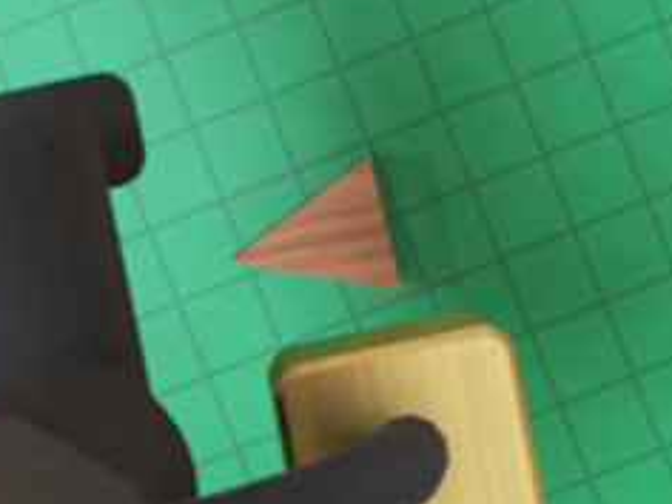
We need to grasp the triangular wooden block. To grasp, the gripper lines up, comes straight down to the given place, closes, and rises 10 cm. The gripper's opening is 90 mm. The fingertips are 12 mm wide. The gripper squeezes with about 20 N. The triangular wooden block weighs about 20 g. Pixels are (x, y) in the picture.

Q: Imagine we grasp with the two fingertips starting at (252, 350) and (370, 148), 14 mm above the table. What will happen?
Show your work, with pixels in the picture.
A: Way in: clear.
The fingers overlap it by 8 mm from their tips.
Width at the pads: 53 mm
Once gripped, the pads press on it about 10° from head-on.
Weight: about 20 g
Center of mass: (333, 232), 7 mm horizontally from the middle of where it's gripped
The pads can hold that.
Answer: It's held firmly, and lifts cleanly.
